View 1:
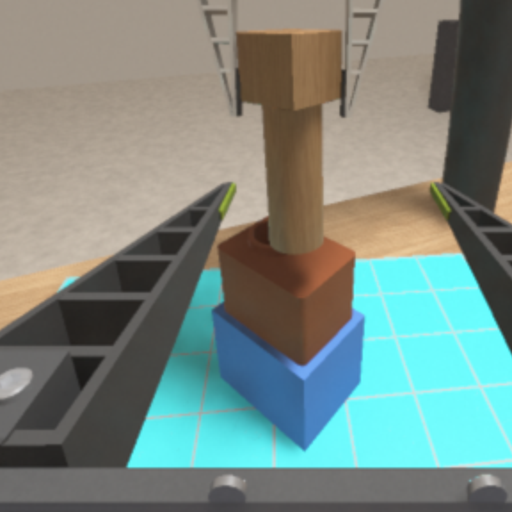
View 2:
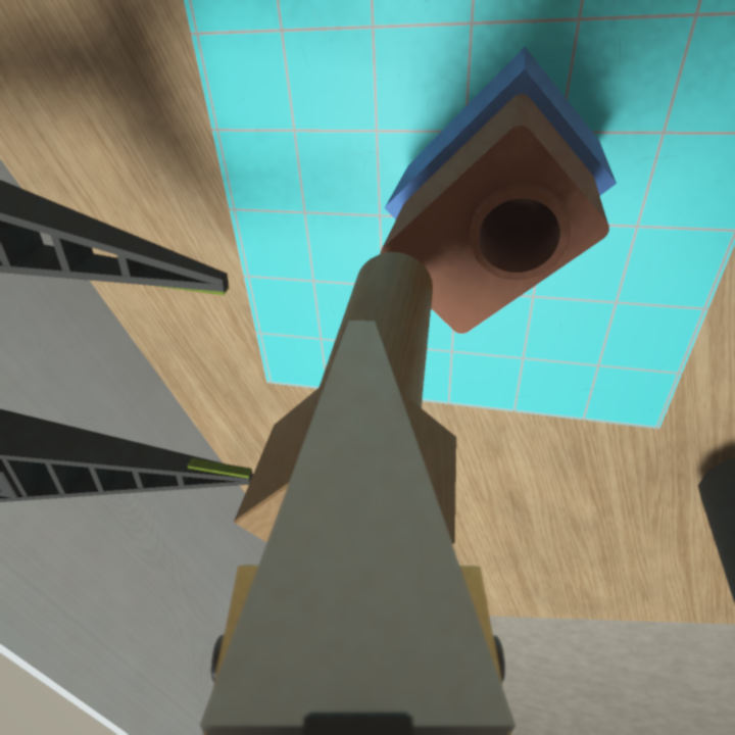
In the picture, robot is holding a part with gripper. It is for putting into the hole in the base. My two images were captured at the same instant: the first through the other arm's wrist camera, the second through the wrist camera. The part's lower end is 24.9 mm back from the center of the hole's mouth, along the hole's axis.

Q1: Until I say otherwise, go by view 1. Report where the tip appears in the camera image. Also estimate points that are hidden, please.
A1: (296, 239)

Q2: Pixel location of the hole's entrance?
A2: (275, 231)

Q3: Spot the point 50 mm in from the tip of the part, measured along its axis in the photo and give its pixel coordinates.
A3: (293, 155)

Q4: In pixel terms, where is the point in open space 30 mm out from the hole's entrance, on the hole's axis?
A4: (274, 193)

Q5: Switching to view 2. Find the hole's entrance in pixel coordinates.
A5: (518, 237)

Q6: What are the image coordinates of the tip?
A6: (393, 288)

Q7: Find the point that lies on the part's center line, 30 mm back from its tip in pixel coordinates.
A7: (384, 330)

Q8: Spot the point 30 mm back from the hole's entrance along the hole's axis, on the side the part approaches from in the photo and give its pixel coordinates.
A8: (517, 272)

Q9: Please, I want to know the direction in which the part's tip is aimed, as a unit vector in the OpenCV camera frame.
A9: [0.15, -0.60, 0.78]

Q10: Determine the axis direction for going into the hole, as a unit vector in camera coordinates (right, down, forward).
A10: [0.23, -0.60, 0.76]

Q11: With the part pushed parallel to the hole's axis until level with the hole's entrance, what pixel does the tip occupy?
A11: (405, 259)

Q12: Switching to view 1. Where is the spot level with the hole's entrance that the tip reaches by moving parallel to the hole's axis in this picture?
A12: (297, 274)

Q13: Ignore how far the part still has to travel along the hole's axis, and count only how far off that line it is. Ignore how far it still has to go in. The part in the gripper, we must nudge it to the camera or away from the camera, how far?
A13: Away from the camera, 45.2 mm.

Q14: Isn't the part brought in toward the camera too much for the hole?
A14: Yes

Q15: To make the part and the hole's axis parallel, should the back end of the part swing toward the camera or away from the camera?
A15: Toward

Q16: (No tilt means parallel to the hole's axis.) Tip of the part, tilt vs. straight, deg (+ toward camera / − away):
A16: 5°

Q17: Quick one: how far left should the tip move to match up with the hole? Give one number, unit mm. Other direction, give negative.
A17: 12.9

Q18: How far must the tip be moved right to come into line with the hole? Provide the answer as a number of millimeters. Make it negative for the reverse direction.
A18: -12.9

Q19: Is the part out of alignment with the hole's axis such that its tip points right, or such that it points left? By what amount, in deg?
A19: Right, 1 degree

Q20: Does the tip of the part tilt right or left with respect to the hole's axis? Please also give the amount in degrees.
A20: Right, 1 degree
